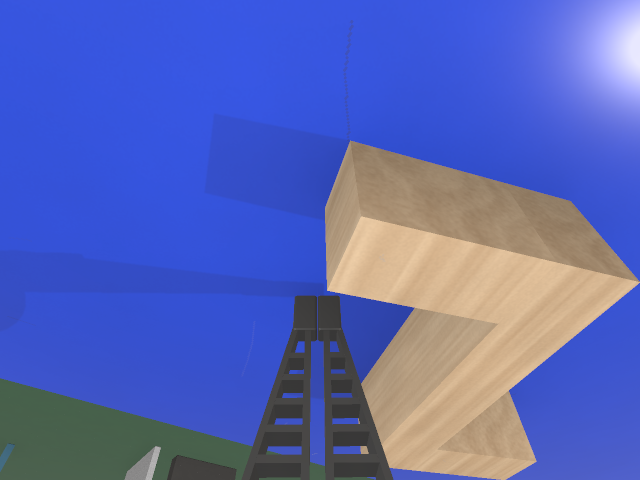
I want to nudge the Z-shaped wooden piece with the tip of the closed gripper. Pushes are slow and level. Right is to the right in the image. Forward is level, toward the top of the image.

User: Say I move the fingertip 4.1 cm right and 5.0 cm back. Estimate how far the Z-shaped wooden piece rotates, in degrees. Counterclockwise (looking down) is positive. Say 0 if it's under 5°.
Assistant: 15

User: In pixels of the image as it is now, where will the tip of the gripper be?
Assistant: [408, 372]

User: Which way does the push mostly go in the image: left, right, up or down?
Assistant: right

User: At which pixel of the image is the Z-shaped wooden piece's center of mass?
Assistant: [448, 355]

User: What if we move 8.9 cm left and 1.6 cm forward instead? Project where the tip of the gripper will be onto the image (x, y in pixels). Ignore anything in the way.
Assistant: [53, 271]
